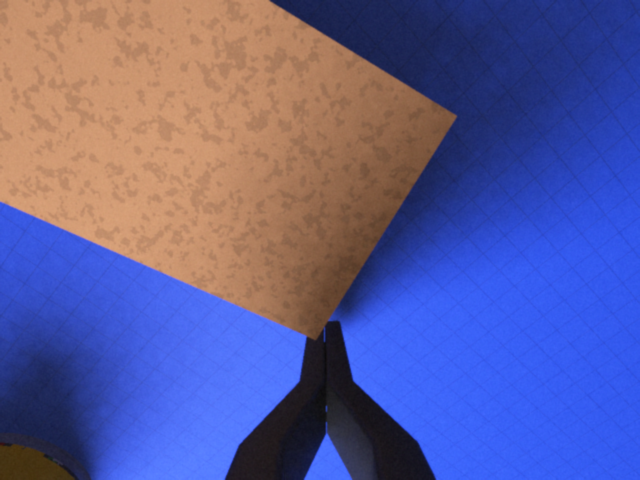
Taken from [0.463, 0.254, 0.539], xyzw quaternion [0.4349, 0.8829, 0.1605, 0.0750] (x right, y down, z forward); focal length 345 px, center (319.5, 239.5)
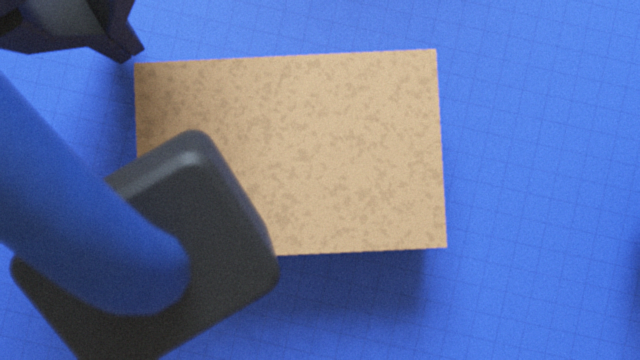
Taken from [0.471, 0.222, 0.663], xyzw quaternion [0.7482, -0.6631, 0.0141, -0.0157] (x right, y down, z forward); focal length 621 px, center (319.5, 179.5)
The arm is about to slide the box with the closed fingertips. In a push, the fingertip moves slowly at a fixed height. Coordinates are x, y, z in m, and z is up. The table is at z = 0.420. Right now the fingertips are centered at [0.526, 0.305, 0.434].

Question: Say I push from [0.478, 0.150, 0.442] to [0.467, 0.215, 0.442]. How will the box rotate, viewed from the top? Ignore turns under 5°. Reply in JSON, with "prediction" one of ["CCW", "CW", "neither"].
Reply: {"prediction": "CW"}
